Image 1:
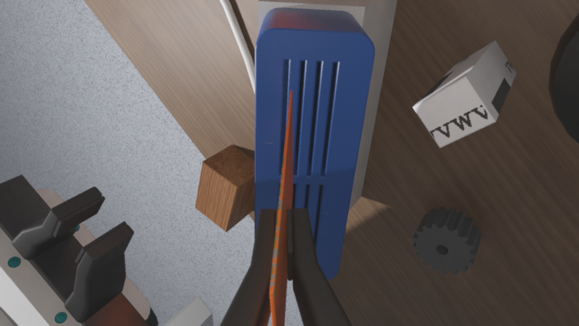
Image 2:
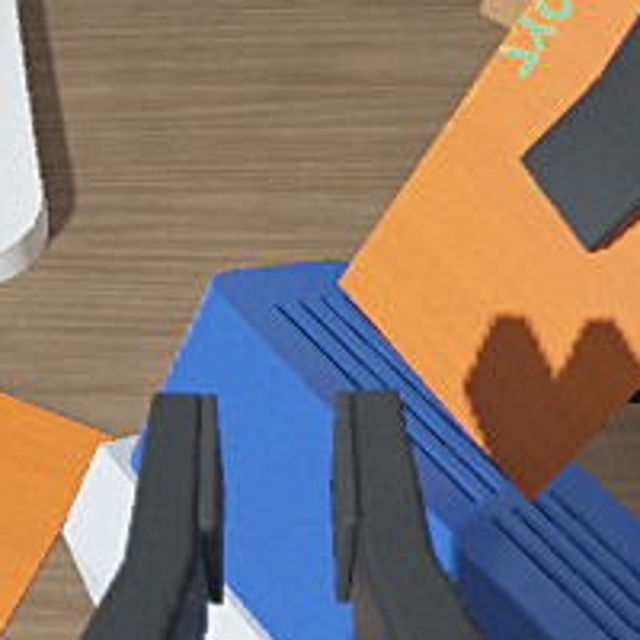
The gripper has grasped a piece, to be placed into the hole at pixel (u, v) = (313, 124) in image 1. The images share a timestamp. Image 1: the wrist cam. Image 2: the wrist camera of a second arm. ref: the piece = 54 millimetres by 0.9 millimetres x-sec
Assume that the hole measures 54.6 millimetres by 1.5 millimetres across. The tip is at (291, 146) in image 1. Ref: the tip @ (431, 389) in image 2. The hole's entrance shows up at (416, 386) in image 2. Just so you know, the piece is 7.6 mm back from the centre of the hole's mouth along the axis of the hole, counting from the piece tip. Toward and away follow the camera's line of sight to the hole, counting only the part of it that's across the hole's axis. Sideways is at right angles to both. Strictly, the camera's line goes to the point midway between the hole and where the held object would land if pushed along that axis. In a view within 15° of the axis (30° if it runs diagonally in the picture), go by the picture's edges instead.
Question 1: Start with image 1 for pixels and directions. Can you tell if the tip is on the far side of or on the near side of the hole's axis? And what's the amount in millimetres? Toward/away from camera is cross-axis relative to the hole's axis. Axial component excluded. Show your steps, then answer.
Image 1: tip at (291, 146), hole at (313, 124)
Image 2: tip at (431, 389), hole at (416, 386)
Let g be the gap along the axis, d the offset away from image 1's camera, and s the offset to the right in image 1
s ≈ -10.0 mm
In image 1 it looks 8.2 mm out along the axis: 0.43 g + 0.9 d + 0.06 s = 8.2
In image 2 it looks 1.1 mm out along the axis: 0.88 g - 0.15 d + 0.46 s = 1.1
Solving: g = 7.5 mm, d = 6.2 mm
So: Far side, 6.2 mm
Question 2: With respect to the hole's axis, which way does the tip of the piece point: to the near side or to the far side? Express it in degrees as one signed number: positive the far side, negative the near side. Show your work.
Tip at (291, 146)
50 mm back along its center line: (284, 238)
If it were straight, that would be at (291, 223)
The difference has a component of 16.1 px to the far side
At about 2.37 px/mm, that's 16.1 / 2.37 = 6.8 mm
Its back end leans asin(6.8 / 50) = 8° that way, so its tip points to the near side
So: -8
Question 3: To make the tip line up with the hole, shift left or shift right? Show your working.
Tip at (291, 146), hole at (313, 124)
Gap along the axis ≈ 7.6 mm
Pushed straight in, it lands at (291, 138)
Its miss has a component of 22.7 px left
Scale that way ≈ 2.26 px/mm
Offset = 22.7 / 2.26 = 10.0 mm
So: Right
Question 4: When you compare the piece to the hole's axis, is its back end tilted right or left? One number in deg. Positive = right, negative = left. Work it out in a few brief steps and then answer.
Tip at (291, 146)
50 mm back along its center line: (284, 238)
If it were straight, that would be at (291, 223)
The difference has a component of 8.8 px left
At about 3.11 px/mm, that's 8.8 / 3.11 = 2.8 mm
Its back end leans asin(2.8 / 50) = 3° that way, so its tip points right
So: -3
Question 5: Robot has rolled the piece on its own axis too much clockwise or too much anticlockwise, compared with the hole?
anticlockwise
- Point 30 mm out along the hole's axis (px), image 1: (317, 159)
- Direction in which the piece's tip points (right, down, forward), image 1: [0.05, -0.63, 0.77]
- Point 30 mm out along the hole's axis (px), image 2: (491, 259)
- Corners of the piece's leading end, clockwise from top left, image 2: (342, 288), (345, 287), (526, 495), (523, 497)
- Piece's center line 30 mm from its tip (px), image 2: (526, 271)
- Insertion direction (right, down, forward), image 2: [-0.40, 0.80, 0.44]
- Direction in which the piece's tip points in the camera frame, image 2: [-0.46, 0.71, 0.53]
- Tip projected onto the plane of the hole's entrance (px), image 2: (412, 420)
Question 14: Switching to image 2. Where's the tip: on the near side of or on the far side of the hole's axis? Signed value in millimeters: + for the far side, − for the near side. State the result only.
-11.5
